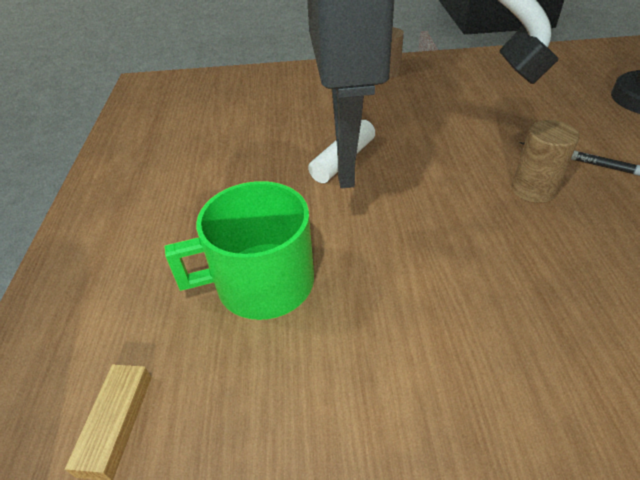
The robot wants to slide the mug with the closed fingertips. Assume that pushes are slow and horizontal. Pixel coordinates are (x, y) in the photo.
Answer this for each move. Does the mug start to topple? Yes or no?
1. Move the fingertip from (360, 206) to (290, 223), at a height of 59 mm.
No
